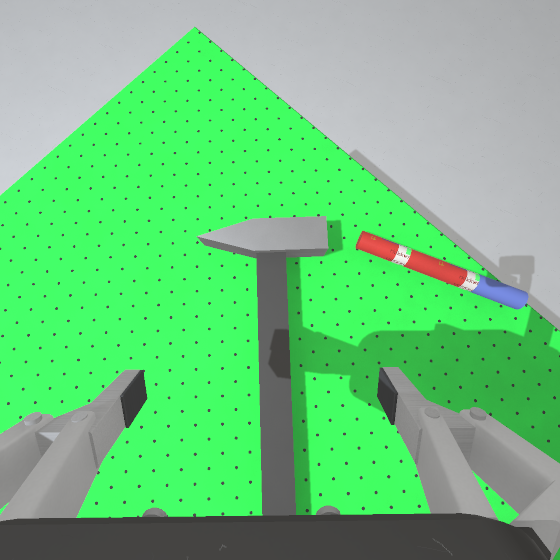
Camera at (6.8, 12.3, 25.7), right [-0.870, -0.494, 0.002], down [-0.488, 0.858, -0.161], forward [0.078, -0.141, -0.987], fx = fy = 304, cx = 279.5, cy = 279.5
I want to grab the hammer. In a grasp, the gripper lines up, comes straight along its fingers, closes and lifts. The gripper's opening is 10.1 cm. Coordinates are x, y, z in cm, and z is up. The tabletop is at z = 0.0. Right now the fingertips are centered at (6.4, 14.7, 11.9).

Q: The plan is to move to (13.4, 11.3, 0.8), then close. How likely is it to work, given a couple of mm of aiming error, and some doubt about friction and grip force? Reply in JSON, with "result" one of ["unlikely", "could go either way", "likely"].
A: {"result": "unlikely"}

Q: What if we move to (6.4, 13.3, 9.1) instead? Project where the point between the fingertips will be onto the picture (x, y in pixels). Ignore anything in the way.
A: (278, 349)

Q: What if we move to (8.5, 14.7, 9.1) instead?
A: (229, 352)
